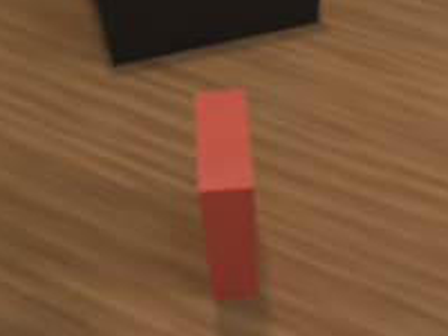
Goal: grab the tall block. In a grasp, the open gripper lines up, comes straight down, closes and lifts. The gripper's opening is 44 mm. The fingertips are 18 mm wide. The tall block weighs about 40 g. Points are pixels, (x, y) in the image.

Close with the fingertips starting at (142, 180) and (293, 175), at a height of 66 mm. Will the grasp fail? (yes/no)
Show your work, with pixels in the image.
Way in: clear.
Between the pads: nothing. They close 3 mm short of it.
Answer: yes
